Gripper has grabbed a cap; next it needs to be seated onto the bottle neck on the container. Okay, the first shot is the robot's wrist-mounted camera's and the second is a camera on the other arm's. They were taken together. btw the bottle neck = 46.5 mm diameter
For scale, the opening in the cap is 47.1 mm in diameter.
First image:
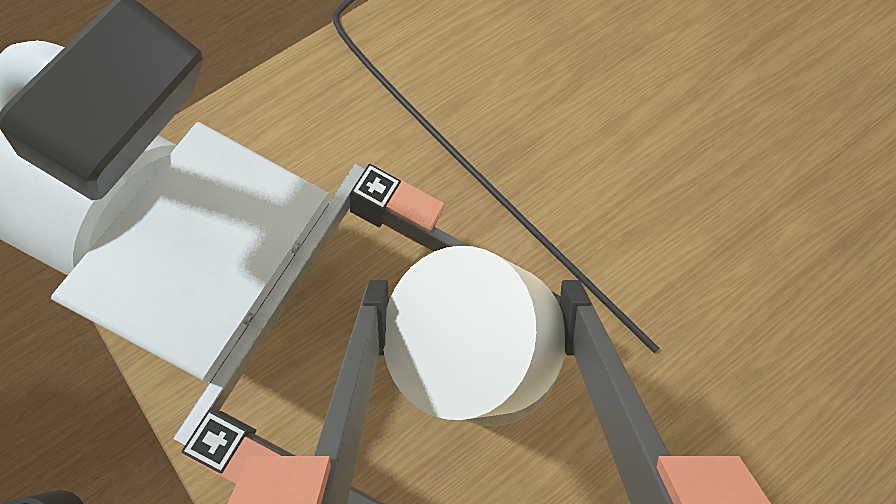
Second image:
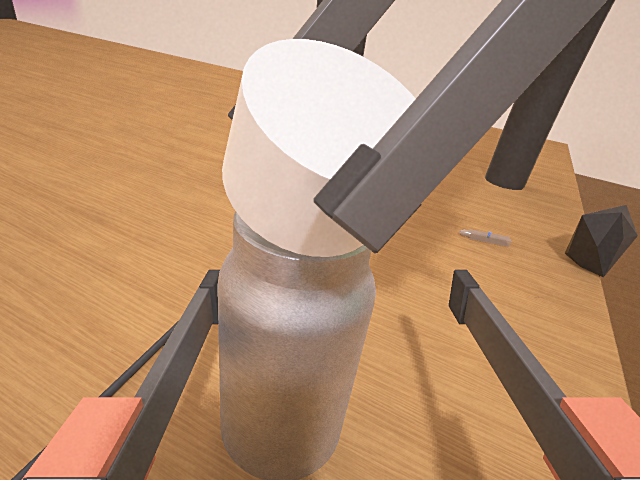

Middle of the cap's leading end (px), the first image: (494, 337)
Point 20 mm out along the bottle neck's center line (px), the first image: (501, 340)
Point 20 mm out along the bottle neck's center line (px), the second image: (312, 159)
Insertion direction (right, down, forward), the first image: [0.00, 0.28, 0.96]
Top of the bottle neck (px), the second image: (305, 218)
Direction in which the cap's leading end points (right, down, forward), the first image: [0.47, 0.21, 0.86]
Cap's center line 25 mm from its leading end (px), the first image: (461, 331)
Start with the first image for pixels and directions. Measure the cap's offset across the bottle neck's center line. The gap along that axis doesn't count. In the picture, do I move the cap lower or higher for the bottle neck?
Move it lower in the picture.
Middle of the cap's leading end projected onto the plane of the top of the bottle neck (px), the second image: (302, 221)
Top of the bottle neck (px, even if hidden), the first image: (495, 347)
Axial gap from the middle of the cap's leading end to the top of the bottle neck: 13 mm
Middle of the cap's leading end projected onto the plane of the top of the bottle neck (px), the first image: (491, 341)
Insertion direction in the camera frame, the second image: [-0.12, 0.84, 0.53]
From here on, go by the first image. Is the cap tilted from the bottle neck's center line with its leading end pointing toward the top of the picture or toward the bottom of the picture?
Up
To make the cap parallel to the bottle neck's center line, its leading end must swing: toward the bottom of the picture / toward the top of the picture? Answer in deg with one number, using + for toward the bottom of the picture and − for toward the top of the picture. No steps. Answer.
2
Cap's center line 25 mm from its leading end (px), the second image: (338, 122)
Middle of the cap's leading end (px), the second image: (306, 184)
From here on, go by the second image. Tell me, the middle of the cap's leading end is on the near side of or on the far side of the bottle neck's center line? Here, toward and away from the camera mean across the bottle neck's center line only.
Near side
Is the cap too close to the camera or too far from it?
Too close
